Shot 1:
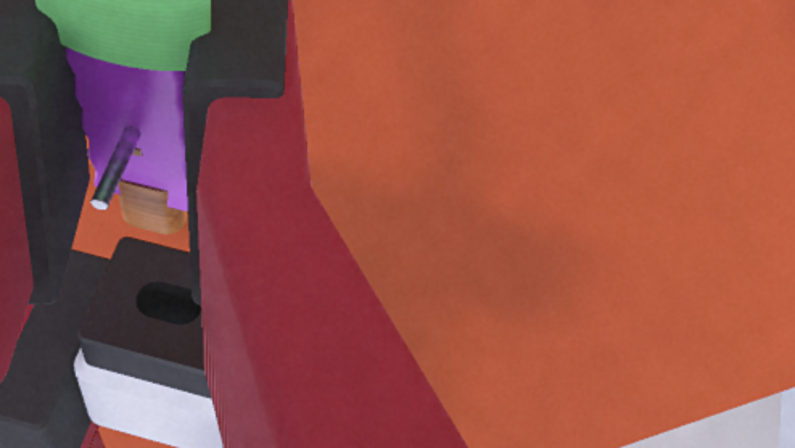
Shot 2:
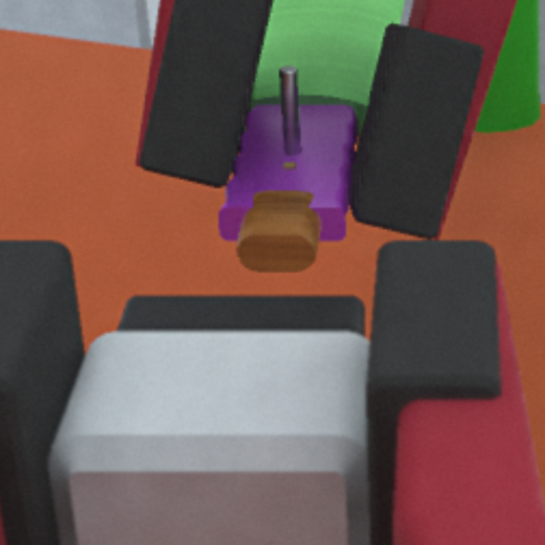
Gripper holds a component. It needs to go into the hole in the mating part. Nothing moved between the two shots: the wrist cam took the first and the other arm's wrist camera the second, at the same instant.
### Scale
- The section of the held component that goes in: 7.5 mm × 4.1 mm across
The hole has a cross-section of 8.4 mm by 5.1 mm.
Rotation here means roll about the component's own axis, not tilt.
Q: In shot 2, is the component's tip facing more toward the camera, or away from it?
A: Toward
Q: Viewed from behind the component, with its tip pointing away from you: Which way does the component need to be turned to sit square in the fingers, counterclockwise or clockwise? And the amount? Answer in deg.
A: 15 degrees counterclockwise
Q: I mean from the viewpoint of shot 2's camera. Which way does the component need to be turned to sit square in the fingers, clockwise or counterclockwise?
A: Clockwise
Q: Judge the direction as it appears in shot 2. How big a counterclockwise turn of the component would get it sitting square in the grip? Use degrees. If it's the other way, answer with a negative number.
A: -15
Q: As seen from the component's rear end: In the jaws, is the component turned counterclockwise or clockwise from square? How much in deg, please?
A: 15 degrees clockwise
